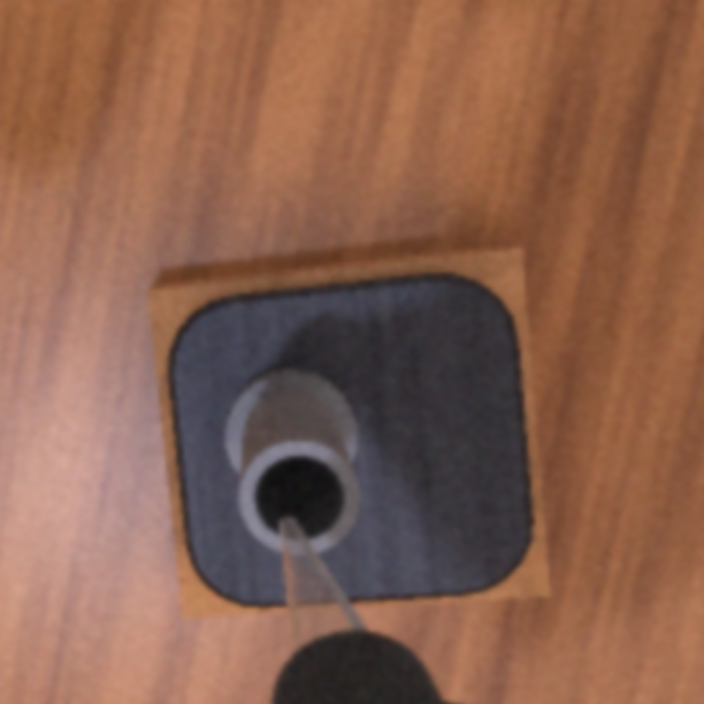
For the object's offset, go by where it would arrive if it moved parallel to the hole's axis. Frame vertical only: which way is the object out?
Toward the bottom
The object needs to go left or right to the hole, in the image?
Right
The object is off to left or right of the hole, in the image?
Left
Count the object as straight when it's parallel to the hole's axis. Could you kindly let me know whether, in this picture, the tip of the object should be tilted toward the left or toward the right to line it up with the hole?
The tip should be tilted toward the right.
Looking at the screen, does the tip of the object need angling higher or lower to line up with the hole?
Lower
